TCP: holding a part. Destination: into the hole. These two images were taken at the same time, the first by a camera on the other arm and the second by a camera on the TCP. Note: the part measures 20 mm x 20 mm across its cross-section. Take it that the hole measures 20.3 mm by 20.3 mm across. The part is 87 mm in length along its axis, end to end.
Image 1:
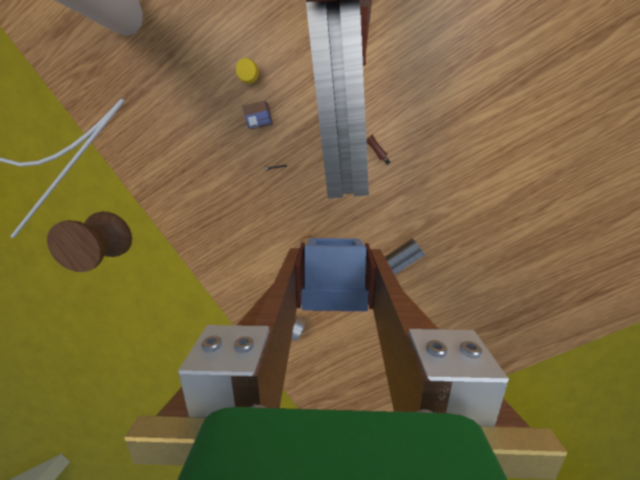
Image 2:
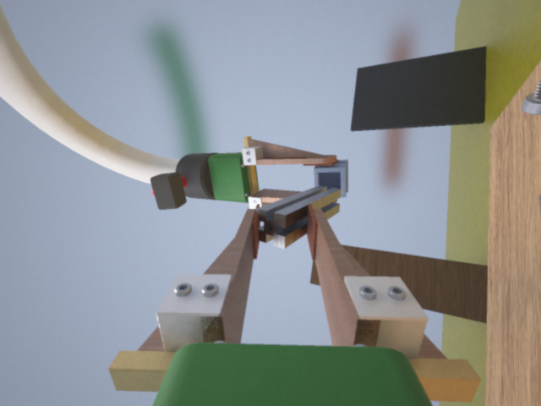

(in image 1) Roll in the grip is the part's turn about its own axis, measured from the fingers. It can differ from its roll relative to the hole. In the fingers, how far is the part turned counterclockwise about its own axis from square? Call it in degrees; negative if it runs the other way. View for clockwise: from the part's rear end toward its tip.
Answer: -2
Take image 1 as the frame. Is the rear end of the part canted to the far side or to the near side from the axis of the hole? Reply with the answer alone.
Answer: Near side
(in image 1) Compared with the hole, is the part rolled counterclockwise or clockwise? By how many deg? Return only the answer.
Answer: Clockwise, 5 degrees
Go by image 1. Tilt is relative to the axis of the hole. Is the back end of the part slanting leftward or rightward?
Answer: It slants leftward.
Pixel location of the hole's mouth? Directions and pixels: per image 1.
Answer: (334, 241)
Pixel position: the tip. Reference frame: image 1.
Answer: (348, 191)
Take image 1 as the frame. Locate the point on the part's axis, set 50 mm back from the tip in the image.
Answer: (339, 82)
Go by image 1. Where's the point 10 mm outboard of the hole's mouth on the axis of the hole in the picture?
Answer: (335, 222)
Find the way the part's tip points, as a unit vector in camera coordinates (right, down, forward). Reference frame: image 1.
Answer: [0.12, 0.90, 0.42]
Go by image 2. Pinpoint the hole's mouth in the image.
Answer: (329, 183)
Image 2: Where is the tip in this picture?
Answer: (328, 198)
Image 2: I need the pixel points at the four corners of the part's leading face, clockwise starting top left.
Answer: (318, 185), (341, 188), (339, 212), (317, 207)
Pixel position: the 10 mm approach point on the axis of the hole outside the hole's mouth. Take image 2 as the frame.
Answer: (328, 185)
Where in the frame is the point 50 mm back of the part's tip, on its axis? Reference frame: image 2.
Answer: (301, 212)
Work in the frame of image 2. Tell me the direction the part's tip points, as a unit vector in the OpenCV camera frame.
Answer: [0.58, -0.21, 0.79]
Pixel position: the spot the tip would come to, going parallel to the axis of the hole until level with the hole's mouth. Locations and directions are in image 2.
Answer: (331, 189)
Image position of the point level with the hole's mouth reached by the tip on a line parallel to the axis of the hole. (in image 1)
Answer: (347, 241)
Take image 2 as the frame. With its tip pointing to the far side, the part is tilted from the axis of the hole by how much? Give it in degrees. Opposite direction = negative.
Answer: 1
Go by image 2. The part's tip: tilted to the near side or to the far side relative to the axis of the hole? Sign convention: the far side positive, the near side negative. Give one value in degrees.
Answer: 1
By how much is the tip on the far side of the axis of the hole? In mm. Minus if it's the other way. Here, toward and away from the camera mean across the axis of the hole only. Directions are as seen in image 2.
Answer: 6.0
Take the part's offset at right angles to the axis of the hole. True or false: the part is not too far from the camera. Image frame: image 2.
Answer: False
